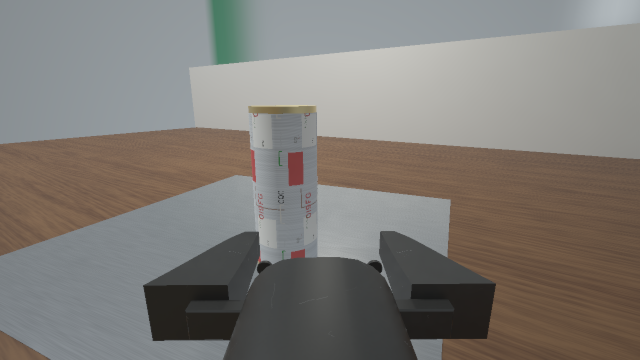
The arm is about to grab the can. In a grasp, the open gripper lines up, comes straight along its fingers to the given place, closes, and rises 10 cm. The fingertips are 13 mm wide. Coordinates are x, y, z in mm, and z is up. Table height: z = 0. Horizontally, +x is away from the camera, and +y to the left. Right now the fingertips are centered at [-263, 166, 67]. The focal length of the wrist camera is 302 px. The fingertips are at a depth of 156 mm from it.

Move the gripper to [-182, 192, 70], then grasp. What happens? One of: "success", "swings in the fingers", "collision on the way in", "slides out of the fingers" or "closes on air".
slides out of the fingers
